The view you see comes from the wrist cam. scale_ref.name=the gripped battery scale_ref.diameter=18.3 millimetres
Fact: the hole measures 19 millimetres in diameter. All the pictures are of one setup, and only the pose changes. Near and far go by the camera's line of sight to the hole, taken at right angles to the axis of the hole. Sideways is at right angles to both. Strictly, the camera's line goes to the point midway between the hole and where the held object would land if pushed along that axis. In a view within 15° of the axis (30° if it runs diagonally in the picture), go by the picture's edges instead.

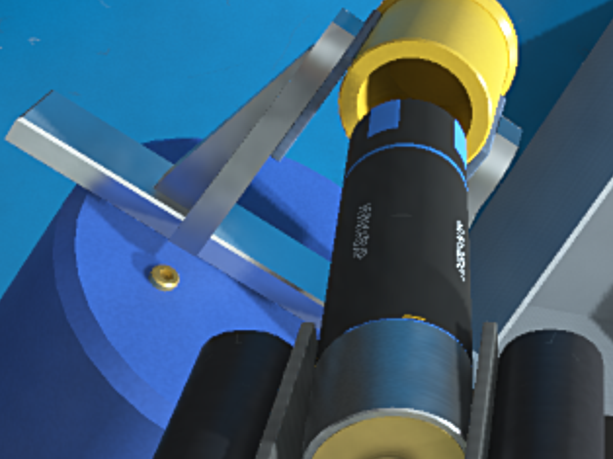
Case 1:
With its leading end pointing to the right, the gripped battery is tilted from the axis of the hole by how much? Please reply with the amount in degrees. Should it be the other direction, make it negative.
-10.1

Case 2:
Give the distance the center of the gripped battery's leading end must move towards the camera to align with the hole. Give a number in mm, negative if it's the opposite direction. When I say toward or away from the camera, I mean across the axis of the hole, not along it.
+2.7

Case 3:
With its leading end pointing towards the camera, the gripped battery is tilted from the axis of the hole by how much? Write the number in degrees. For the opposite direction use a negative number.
+0.5

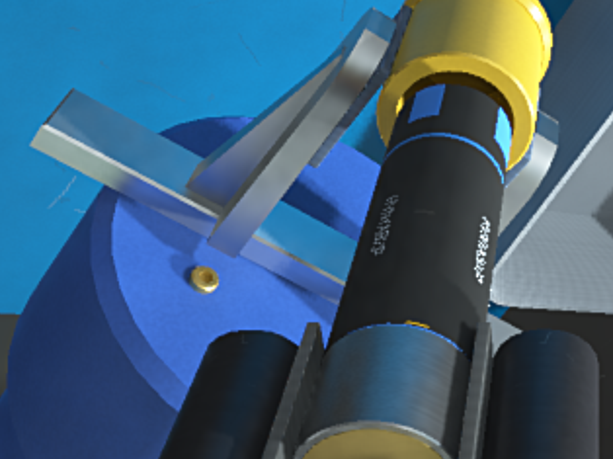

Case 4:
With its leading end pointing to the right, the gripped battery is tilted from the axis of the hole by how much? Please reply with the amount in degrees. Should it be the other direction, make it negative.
0.0

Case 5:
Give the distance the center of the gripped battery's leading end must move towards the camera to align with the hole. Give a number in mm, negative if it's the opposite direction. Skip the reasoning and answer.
0.0

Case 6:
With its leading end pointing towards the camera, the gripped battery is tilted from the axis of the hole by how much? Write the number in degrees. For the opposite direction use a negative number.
0.0

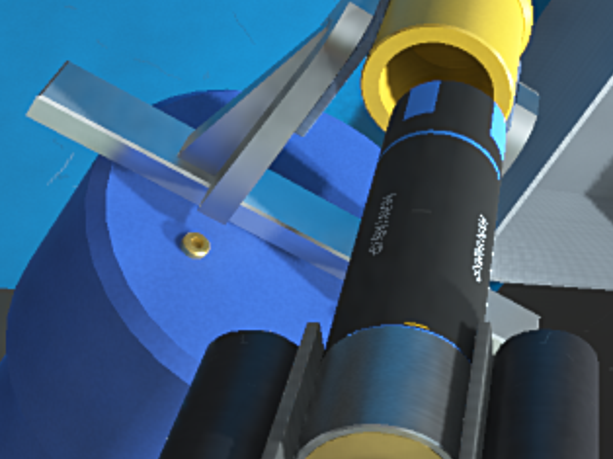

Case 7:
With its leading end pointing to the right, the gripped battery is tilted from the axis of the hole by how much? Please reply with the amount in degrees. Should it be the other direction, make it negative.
-0.8

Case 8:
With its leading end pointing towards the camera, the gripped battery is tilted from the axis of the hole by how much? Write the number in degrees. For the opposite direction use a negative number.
0.0

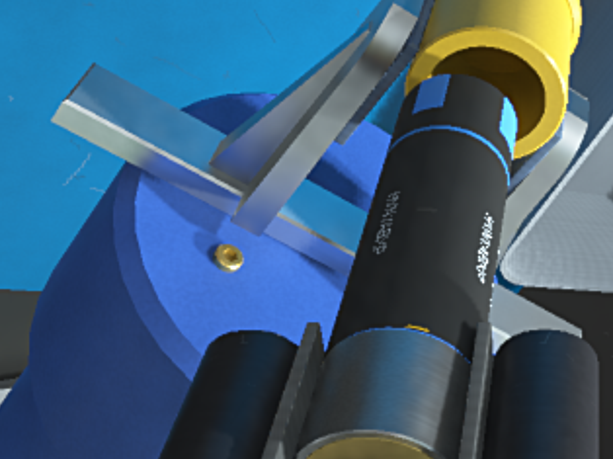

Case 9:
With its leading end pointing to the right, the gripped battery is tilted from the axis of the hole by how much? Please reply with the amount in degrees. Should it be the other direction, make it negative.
+0.3

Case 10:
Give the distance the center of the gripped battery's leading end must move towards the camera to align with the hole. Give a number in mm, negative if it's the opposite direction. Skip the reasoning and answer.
+4.1

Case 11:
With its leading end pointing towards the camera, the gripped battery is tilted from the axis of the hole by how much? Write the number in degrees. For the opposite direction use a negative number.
+1.7

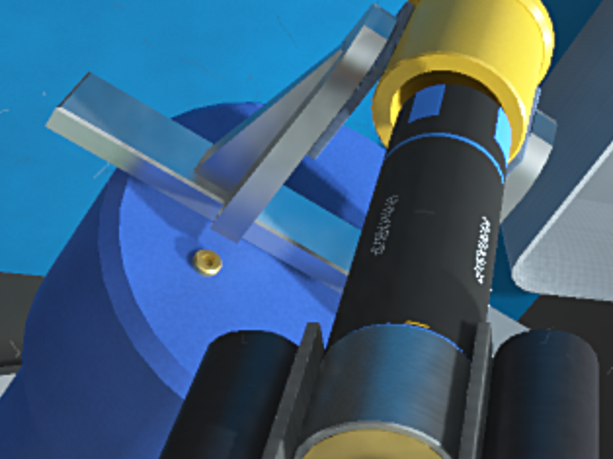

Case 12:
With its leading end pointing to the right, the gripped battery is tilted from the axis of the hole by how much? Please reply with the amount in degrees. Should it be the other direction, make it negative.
-3.3

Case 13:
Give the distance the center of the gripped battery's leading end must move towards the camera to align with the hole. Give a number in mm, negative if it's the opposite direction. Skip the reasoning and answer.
-1.5

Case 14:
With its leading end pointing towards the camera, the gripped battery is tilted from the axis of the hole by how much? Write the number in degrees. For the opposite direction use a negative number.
-2.1

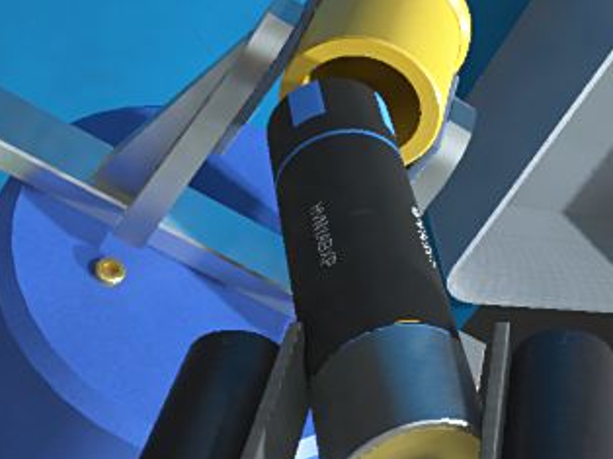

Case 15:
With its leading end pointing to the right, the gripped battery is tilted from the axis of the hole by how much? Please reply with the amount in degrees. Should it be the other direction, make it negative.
-20.0

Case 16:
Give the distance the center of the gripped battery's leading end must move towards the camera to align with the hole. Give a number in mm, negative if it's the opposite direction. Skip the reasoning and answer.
+3.1

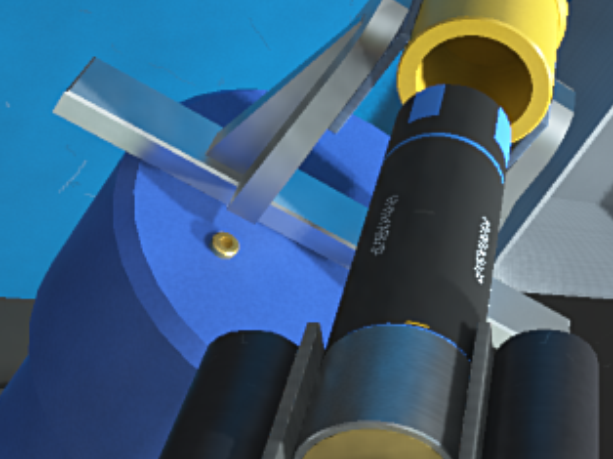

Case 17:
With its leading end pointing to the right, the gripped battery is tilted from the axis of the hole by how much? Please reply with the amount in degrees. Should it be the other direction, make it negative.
0.0

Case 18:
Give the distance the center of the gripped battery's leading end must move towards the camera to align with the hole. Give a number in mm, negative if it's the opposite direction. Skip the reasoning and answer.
+4.3

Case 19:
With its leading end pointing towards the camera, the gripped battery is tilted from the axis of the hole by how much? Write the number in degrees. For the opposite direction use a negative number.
0.0
